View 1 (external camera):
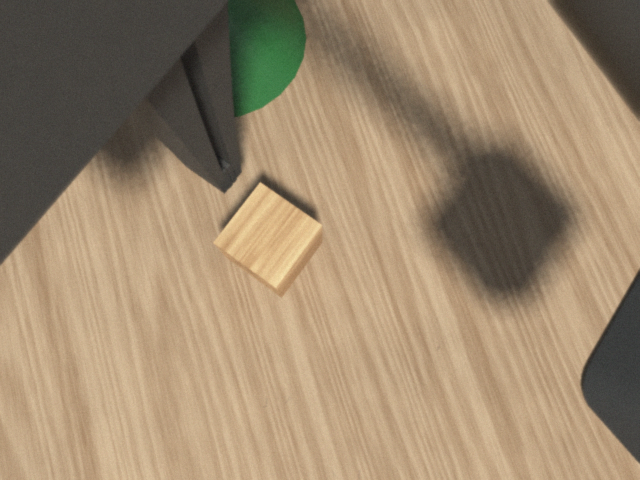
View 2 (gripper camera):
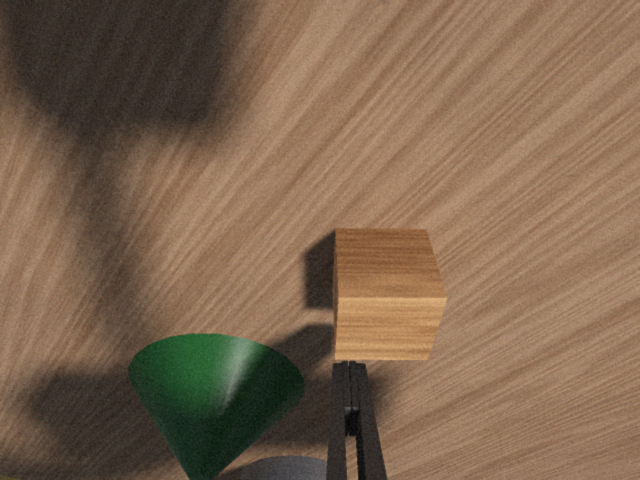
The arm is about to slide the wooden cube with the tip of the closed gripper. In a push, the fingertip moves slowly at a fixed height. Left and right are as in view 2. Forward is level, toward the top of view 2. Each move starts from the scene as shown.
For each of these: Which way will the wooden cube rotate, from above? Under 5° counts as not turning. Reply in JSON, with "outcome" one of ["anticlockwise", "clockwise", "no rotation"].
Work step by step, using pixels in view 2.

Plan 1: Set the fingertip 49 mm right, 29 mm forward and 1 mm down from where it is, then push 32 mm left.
Center of mass: [381, 293]
Path: [533, 314] to [416, 313]
Looking along the push, its line passes 1 mm left of the center of mass.
That leaves almost no lever to turn it.
Answer: {"outcome": "no rotation"}

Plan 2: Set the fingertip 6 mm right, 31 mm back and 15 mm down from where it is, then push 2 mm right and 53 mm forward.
Center of mass: [381, 293]
Path: [356, 384] to [373, 293]
The line of the push goes through the center of mass.
That leaves almost no lever to turn it.
Answer: {"outcome": "no rotation"}
